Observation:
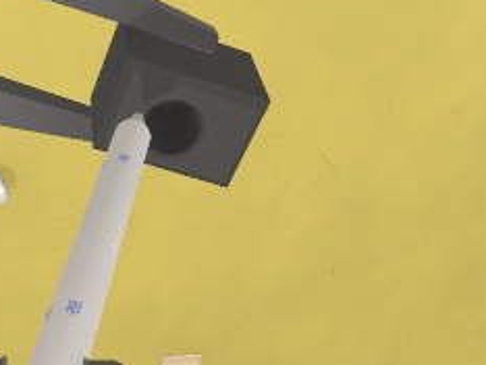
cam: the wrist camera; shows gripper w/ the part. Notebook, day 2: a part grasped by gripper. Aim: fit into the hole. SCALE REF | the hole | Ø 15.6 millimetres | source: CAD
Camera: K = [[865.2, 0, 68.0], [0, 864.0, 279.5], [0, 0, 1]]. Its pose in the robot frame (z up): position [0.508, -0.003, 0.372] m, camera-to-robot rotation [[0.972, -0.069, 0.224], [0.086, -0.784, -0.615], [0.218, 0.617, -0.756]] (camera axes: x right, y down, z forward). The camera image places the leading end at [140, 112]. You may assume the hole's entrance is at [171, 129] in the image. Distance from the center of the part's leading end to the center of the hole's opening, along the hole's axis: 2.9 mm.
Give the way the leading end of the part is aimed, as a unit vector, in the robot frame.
[0.40, -0.09, -0.91]
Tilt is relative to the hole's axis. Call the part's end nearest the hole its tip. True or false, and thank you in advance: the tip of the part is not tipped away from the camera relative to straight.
False
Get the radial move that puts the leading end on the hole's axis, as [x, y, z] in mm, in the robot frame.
[9.1, -5.7, 2.2]
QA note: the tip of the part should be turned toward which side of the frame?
Left
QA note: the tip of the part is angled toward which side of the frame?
Right
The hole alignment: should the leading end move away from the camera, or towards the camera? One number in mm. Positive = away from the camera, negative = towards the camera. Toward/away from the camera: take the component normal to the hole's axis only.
8.3
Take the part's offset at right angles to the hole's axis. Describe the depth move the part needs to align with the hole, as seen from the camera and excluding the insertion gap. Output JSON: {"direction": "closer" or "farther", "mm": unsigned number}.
{"direction": "farther", "mm": 8.3}
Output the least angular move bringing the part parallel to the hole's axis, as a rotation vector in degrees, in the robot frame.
[4, 11, 1]
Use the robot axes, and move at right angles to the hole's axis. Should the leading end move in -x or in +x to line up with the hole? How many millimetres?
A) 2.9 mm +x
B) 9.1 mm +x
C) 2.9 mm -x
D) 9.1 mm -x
B
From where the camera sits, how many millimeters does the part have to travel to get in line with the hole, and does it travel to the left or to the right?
7.2 mm, to the right
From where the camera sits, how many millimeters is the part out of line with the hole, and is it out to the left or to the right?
7.2 mm, to the left
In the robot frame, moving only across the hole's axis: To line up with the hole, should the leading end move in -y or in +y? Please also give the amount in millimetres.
5.7 mm -y
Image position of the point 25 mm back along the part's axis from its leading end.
[127, 150]
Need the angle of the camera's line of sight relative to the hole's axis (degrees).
28
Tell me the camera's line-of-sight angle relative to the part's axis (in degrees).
22
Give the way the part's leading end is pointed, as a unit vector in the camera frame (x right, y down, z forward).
[0.19, -0.52, 0.83]
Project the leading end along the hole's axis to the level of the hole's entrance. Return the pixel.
[139, 107]
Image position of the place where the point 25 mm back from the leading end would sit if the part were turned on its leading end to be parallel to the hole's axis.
[146, 159]
